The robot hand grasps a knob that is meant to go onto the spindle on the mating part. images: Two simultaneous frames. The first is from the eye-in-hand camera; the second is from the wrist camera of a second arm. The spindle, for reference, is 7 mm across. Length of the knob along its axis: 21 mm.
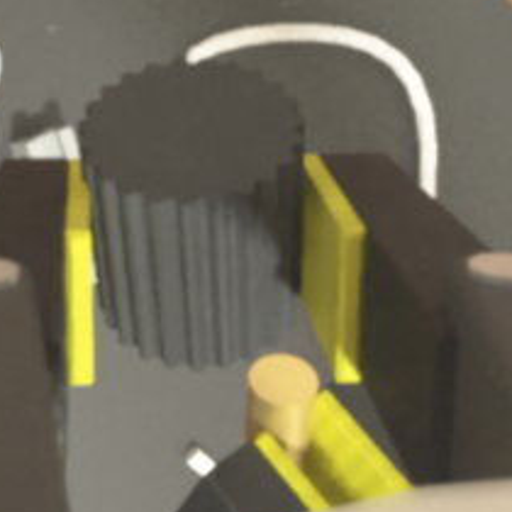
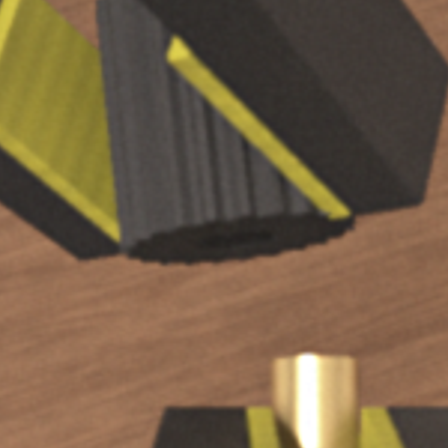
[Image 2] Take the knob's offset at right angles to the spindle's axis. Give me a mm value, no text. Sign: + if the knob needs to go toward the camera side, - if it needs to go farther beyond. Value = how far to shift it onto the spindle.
6.5
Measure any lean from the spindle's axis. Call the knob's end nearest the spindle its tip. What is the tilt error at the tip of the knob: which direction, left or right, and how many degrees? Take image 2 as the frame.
Right, 6°
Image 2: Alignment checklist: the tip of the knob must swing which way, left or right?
left
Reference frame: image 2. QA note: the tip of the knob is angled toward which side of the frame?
Right
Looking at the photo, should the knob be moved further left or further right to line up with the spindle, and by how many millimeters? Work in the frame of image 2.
Further right, 6.2 mm
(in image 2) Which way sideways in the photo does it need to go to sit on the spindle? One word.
right
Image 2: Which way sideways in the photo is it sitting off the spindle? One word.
left
